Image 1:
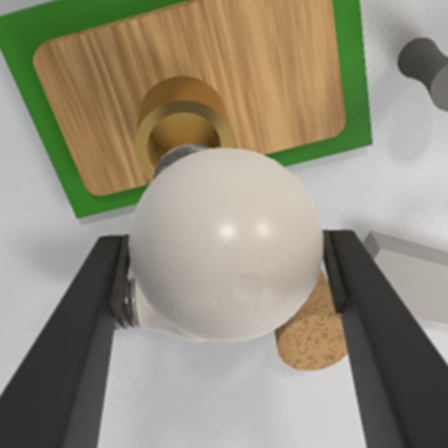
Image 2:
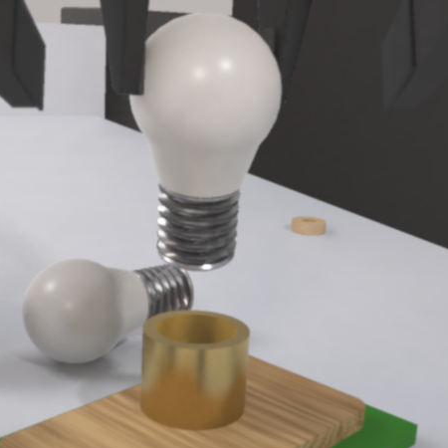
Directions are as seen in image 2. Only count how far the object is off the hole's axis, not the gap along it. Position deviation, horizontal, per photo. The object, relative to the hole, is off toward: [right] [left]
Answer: Left

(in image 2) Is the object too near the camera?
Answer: Yes

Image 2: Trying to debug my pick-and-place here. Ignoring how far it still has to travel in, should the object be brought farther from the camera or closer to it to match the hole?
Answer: Farther

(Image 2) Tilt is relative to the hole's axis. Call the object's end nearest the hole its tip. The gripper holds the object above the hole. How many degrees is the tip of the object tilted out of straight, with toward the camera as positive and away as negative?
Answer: -13.2°

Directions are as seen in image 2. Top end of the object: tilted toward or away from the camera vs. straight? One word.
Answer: toward
